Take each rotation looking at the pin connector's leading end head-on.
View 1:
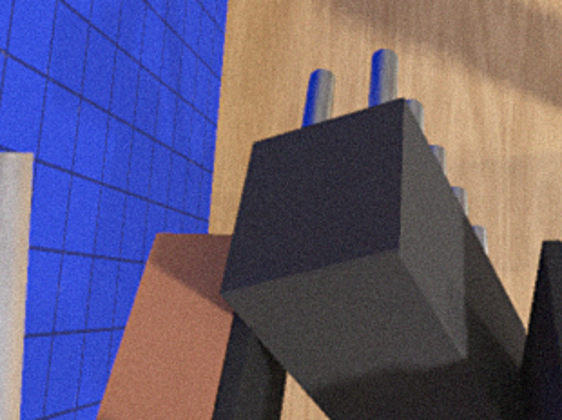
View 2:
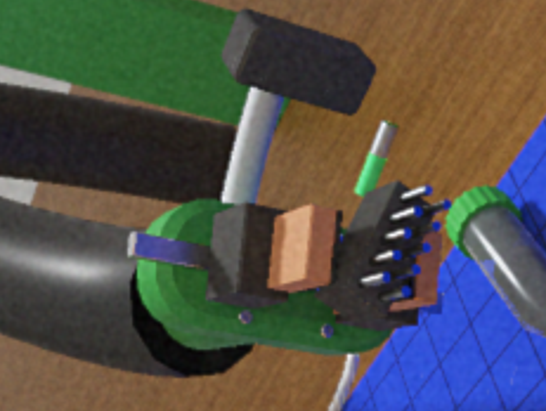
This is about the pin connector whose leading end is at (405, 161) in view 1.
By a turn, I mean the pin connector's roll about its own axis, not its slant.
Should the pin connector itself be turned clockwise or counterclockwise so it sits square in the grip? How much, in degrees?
Counterclockwise, 23 degrees
